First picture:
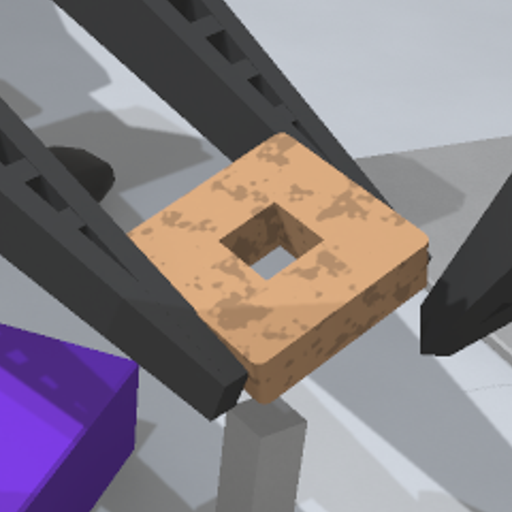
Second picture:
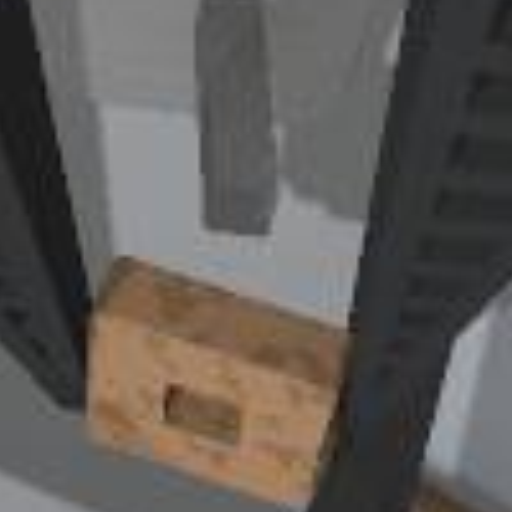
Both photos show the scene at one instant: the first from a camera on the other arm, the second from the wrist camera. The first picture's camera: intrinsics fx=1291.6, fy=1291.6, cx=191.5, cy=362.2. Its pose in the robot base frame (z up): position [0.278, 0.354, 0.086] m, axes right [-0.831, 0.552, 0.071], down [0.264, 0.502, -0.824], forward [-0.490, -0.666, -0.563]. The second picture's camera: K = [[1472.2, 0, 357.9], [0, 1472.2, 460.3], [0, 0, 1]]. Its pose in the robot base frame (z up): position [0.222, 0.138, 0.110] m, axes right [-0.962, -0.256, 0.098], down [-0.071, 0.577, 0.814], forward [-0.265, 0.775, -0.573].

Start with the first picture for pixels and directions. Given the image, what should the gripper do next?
Tilt the held square ring's back end 9.2 degrees right and 19.5 degrees farther from the camera, pivoting on its leading end. Turn it 4.4 degrees clockwise, as seen from its back end. Move the held square ring 1 mm right and 3 mm farther from the camera. Then guide it straight on.

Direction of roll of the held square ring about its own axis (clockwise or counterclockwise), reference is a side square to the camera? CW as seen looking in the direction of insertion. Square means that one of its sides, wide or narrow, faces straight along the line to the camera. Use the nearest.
Counterclockwise

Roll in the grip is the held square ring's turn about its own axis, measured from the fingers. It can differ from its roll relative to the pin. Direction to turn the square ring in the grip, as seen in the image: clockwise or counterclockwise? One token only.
counterclockwise

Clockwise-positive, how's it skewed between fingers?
+4.9°

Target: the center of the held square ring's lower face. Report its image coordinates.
[276, 284]

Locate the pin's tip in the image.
[267, 414]

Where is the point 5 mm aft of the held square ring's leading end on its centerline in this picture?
[272, 255]

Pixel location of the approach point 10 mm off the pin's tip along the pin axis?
[275, 348]

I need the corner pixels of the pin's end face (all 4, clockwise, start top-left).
[226, 406], [273, 391], [307, 421], [260, 438]

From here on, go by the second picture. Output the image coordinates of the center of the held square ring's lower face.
[225, 360]

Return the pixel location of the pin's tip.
[241, 211]

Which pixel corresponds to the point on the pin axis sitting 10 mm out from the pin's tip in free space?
[246, 277]

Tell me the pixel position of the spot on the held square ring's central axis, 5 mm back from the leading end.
[210, 397]

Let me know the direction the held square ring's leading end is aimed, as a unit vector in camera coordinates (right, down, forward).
[0.27, -0.82, 0.51]

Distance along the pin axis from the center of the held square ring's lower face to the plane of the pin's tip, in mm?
21 mm

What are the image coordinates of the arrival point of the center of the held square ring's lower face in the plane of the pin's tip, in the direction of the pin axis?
[217, 219]

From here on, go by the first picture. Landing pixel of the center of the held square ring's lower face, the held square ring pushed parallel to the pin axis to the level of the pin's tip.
[258, 426]
